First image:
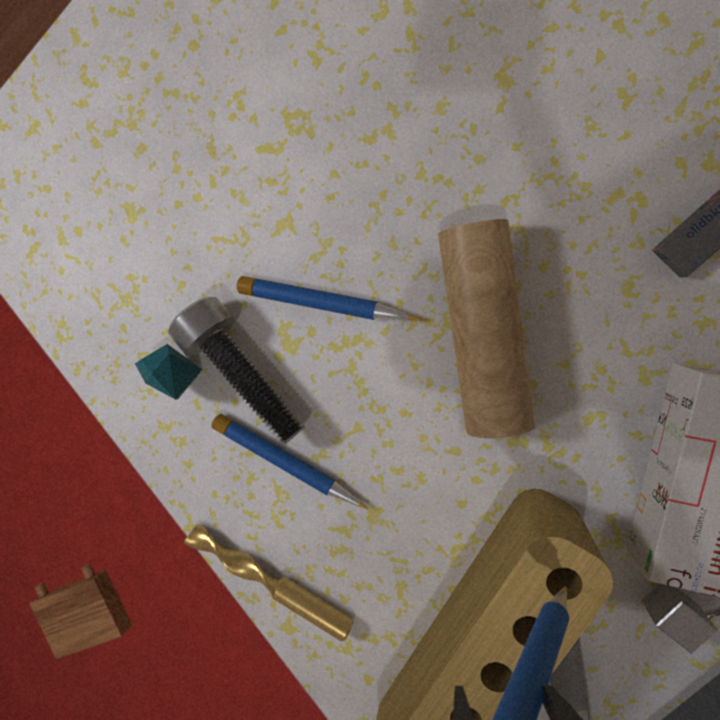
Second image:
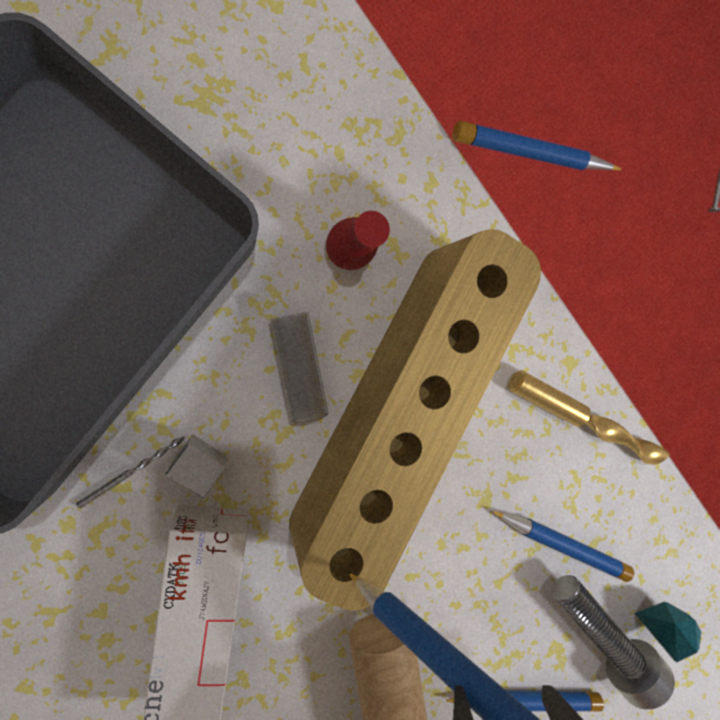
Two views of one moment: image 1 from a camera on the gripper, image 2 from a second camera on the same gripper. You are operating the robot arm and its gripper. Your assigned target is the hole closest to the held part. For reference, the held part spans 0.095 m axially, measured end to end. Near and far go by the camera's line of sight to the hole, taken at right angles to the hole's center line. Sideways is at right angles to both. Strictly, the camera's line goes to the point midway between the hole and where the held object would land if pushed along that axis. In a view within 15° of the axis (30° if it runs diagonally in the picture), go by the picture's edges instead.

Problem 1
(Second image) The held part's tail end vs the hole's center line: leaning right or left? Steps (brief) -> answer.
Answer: Leading end at (350, 574)
50 mm back along its center line: (437, 653)
If it were straight, that would be at (387, 658)
The difference has a component of 48.6 px right
At about 3.47 px/mm, that's 48.6 / 3.47 = 14.0 mm
Its tail end leans asin(14.0 / 50) = 16° that way, so its leading end points left
Answer: Right
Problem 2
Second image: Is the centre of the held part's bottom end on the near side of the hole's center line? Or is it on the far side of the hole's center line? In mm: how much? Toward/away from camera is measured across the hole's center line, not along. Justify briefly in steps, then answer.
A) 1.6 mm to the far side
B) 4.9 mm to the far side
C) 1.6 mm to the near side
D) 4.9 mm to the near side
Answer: The second image: leading end at (350, 574), hole at (346, 564)
The first image: leading end at (565, 587), hole at (564, 583)
Let g be the gap along the axis, d the offset away from the second image's camera, and s the offset to the right in the second image
s ≈ 0.0 mm
In the second image it looks 3.9 mm out along the axis: 0.47 g + 0.88 d = 3.9
In the first image it looks 1.4 mm out along the axis: 0.52 g - 0.86 d + 0.04 s = 1.4
Solving: g = 5.3 mm, d = 1.6 mm
Answer: A
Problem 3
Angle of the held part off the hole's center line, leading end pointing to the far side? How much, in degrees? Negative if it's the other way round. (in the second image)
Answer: -11
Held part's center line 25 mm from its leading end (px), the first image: (553, 619)
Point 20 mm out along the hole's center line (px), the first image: (574, 614)
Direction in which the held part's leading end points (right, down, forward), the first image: [0.51, -0.05, 0.86]
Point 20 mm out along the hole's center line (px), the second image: (358, 590)
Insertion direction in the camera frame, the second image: [-0.23, -0.06, 0.97]
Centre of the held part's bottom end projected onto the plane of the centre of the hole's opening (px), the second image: (348, 568)
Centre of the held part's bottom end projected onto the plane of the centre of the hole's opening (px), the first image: (562, 580)
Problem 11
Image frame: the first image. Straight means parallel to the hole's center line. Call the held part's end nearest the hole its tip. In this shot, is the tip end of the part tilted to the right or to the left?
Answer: It's tilted to the right.
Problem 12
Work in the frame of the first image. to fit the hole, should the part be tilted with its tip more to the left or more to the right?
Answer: left
